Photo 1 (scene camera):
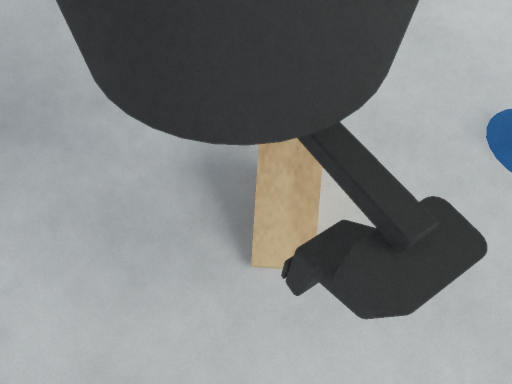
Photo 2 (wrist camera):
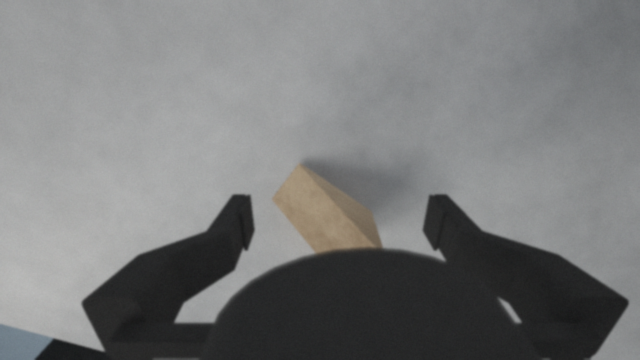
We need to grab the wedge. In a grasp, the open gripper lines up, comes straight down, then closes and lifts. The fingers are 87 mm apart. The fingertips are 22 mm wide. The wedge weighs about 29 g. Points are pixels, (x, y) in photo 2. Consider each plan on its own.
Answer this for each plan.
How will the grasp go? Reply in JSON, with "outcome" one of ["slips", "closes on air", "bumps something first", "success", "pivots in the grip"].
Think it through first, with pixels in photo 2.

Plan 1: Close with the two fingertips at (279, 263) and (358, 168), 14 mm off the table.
Way in: clear.
The fingers overlap it by 19 mm from their tips.
Width at the pads: 31 mm
Once gripped, the pads press on it head-on.
Weight: about 29 g
Center of mass: (334, 224), 10 mm horizontally from the middle of where it's gripped
The pads can hold that.
Answer: {"outcome": "success"}

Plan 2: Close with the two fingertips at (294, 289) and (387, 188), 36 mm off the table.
Way in: clear.
The fingers overlap it by 5 mm from their tips.
Width at the pads: 30 mm
Once gripped, the pads press on it head-on.
Weight: about 29 g
Center of mass: (334, 224), 8 mm horizontally from the middle of where it's gripped
The pads can hold that.
Answer: {"outcome": "success"}

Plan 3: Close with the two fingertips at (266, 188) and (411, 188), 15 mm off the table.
Way in: clear.
The fingers overlap it by 14 mm from their tips.
They meet a corner or a slope.
That's too steep for friction to hold.
Answer: {"outcome": "slips"}

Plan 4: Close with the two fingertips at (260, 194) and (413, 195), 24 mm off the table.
Way in: clear.
The fingers overlap it by 5 mm from their tips.
They meet a corner or a slope.
That's too steep for friction to hold.
Answer: {"outcome": "slips"}

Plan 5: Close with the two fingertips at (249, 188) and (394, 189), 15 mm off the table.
Way in: clear.
The fingers overlap it by 15 mm from their tips.
They meet a corner or a slope.
That's too steep for friction to hold.
Answer: {"outcome": "slips"}
